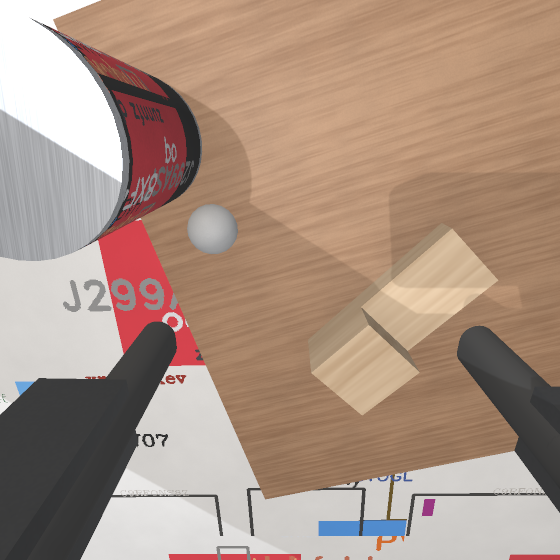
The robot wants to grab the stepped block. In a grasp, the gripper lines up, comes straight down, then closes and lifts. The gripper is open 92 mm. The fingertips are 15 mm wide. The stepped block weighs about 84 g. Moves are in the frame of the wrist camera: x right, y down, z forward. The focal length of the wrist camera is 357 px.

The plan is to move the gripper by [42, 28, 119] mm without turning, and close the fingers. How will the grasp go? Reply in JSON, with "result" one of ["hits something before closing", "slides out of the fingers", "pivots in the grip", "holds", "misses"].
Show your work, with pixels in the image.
Open fingertips: [291, 351] and [430, 353]
Their height above the table: 21 mm
Way in: clear.
The fingers overlap it by 19 mm from their tips.
Width at the pads: 65 mm
Once gripped, the pads press on it head-on.
Weight: about 84 g
Center of mass: [383, 330], 20 mm horizontally from the middle of where it's gripped
The pads can hold that.
Answer: {"result": "holds"}
